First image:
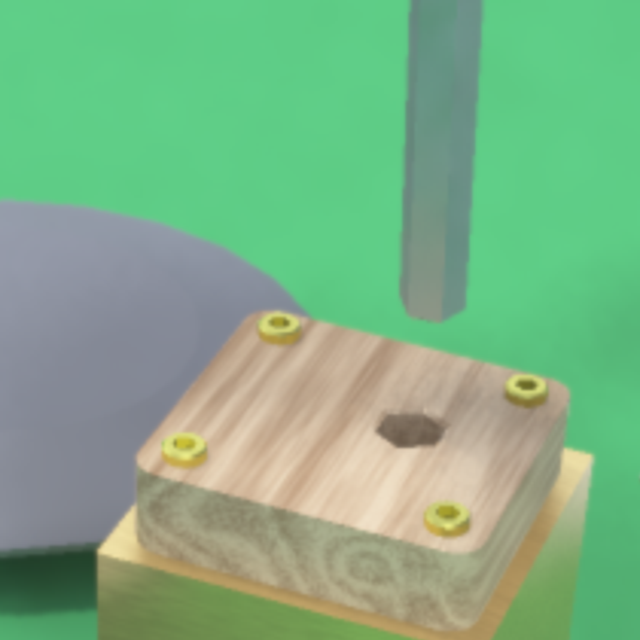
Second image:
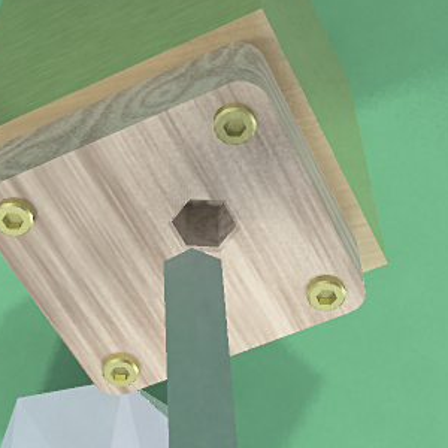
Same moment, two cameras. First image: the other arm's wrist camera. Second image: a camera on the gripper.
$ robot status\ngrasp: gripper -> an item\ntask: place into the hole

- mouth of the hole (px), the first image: (410, 427)
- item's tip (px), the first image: (432, 305)
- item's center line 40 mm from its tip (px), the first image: (445, 21)
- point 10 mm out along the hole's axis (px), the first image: (416, 360)
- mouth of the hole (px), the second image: (204, 225)
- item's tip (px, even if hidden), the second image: (192, 270)
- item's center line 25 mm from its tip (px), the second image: (200, 416)
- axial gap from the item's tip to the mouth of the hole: 15.8 mm
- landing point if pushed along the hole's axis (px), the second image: (193, 203)
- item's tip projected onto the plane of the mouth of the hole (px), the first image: (423, 412)

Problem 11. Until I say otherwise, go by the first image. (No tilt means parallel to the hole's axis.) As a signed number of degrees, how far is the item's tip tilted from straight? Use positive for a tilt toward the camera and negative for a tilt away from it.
-6°

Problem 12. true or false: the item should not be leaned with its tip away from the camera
true

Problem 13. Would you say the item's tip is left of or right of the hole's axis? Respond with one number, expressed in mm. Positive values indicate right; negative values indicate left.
1.5

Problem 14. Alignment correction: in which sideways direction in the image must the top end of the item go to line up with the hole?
Right

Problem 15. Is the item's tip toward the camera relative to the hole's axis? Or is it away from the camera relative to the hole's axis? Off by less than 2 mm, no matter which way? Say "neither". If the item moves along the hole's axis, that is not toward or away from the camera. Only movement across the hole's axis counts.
away

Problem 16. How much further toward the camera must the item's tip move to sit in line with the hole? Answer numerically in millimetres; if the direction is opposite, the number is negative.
3.8
